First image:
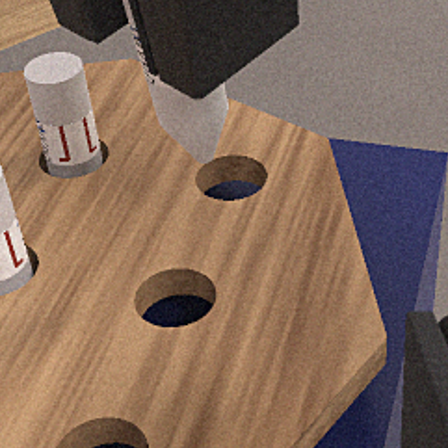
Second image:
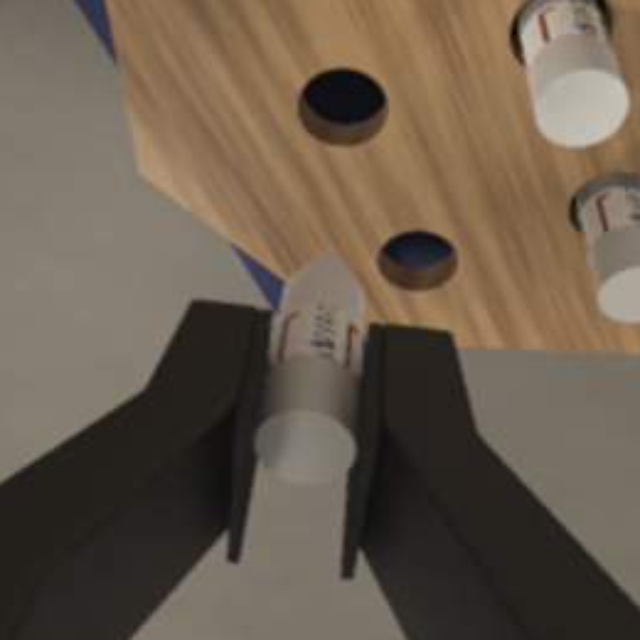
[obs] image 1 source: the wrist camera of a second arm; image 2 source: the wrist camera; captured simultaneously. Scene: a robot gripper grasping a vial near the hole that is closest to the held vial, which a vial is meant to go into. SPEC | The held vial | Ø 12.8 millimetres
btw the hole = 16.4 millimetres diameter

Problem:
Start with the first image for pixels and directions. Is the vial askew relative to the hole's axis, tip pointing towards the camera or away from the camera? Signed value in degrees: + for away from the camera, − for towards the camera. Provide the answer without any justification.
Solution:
5
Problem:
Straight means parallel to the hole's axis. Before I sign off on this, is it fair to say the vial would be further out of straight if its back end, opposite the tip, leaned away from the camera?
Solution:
No
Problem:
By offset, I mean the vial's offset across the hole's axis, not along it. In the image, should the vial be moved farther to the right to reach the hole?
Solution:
No
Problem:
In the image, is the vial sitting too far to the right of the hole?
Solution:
Yes
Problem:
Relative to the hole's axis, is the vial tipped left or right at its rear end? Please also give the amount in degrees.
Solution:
left, 6°
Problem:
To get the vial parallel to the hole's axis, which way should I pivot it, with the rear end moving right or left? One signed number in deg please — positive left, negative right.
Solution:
-6
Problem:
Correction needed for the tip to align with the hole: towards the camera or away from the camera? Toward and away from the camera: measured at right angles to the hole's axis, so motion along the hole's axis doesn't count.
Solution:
towards
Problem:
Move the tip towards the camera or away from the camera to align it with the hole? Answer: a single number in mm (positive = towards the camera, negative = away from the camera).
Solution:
7.6
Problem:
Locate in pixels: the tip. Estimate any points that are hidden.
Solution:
[205, 157]
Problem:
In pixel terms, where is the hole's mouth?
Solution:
[175, 297]
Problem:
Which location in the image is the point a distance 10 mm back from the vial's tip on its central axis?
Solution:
[194, 117]
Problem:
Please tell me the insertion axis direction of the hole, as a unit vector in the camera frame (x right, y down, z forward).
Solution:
[0.04, 0.73, 0.68]
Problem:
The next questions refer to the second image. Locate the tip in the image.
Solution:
[328, 258]
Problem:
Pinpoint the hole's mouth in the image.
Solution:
[342, 108]
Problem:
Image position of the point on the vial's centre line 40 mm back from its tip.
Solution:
[307, 426]
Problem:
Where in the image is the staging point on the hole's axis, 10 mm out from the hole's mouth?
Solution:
[339, 139]
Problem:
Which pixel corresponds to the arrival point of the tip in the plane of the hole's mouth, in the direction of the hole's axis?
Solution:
[338, 164]
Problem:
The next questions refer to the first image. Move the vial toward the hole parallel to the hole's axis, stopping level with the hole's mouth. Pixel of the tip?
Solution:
[217, 264]
